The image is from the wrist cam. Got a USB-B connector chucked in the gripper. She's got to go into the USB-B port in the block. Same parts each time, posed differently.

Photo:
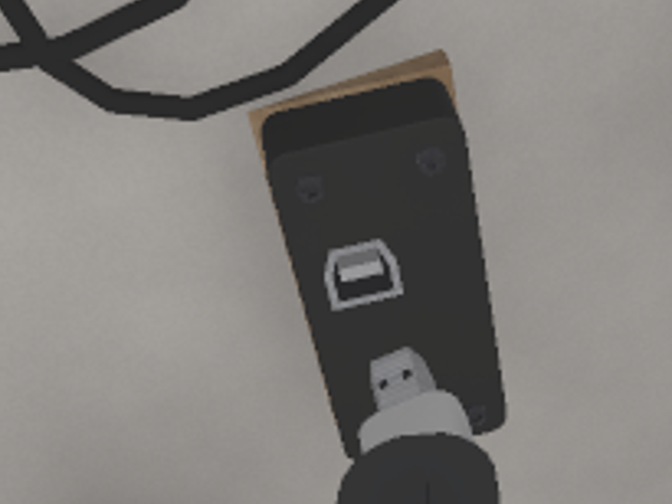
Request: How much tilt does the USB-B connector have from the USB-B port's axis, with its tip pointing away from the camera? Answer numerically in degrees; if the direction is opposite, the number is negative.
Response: -2
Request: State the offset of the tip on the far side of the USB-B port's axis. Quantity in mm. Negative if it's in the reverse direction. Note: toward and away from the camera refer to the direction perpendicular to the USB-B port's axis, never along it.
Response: 5.2
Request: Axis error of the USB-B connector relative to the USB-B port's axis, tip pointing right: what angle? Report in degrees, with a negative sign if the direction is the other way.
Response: -1
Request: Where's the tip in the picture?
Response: [398, 371]
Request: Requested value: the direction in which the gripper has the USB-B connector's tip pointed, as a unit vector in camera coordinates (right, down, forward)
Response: [-0.18, -0.69, 0.70]
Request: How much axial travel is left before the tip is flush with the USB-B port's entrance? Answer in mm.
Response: 18.3 mm

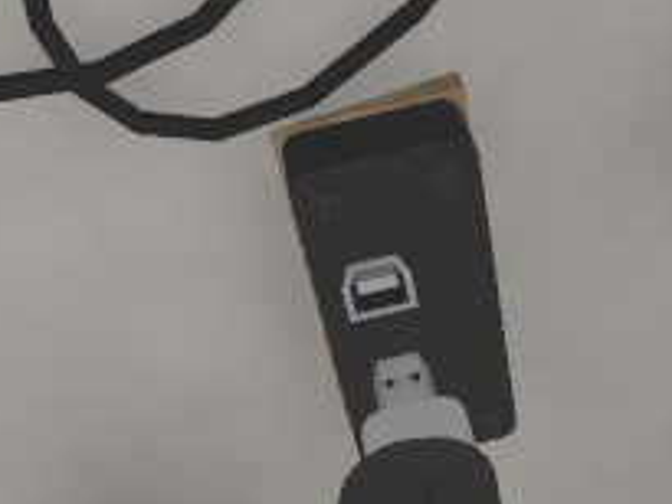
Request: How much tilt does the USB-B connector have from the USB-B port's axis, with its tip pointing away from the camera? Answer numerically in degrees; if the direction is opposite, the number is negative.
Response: 0
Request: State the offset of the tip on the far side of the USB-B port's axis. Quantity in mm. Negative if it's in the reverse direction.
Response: 0.0
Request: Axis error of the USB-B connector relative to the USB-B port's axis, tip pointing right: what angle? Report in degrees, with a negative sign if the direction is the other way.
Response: 0
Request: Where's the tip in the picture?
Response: [400, 375]
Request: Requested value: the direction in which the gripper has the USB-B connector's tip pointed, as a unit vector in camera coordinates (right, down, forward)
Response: [-0.17, -0.67, 0.72]
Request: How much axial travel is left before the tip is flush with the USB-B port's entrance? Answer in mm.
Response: 22.7 mm

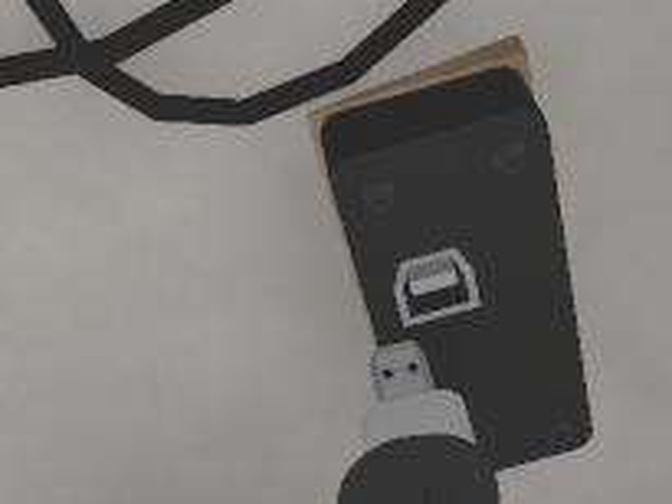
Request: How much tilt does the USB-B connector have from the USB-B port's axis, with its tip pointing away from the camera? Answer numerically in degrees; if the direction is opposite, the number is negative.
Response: -4
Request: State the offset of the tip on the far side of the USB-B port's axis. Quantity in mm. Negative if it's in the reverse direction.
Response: 9.3
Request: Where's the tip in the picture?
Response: [397, 362]
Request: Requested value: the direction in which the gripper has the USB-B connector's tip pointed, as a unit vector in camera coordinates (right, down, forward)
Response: [-0.18, -0.72, 0.67]
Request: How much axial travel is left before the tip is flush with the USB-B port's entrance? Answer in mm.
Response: 1.8 mm
